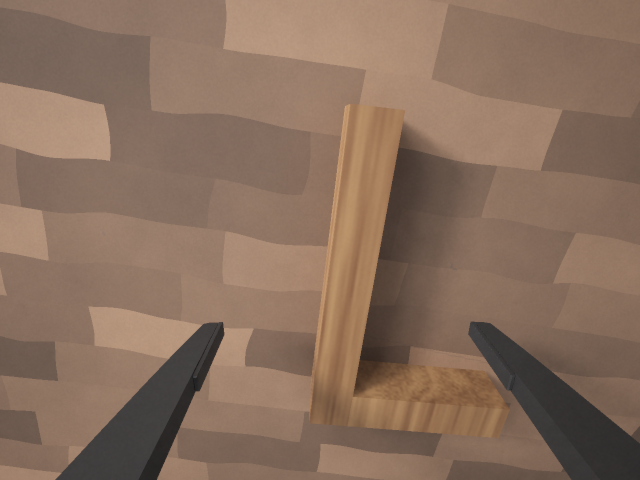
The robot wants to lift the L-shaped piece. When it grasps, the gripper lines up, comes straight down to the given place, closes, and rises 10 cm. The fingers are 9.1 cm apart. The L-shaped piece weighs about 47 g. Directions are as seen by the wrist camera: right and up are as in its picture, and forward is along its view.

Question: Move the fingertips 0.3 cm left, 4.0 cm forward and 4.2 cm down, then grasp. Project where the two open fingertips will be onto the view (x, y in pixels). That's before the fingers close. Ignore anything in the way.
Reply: (242, 391) and (426, 390)

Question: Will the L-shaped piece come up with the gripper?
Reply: No
